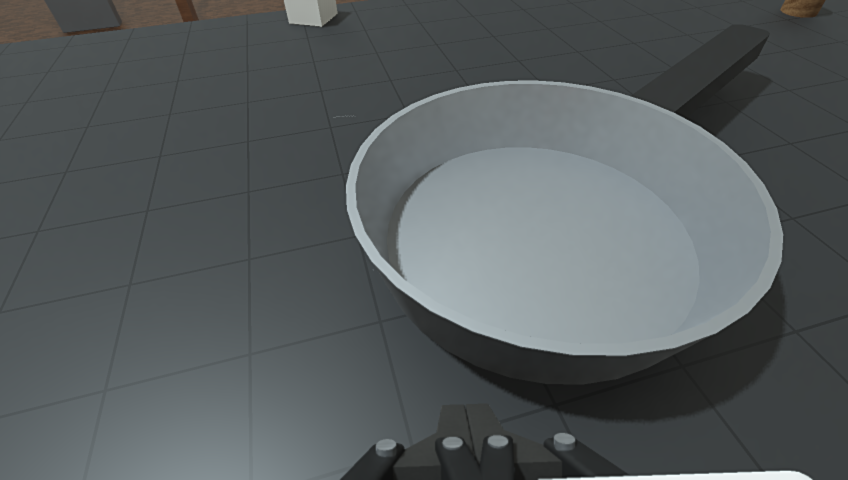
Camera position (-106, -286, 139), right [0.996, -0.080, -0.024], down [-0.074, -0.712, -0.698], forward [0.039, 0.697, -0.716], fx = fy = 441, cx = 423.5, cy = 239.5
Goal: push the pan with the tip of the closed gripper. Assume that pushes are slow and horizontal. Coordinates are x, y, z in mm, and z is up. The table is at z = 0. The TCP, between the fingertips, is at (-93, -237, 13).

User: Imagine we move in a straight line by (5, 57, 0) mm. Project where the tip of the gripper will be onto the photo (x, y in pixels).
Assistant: (456, 268)

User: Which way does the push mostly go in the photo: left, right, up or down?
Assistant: up

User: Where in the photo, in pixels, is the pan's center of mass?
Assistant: (554, 206)

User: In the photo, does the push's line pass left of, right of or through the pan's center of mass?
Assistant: Left of it

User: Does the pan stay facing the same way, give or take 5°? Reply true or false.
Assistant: false

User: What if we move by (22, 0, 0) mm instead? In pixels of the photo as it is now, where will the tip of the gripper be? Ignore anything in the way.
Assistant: (541, 415)

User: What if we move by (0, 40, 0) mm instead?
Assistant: (448, 307)

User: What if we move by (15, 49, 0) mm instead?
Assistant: (487, 284)
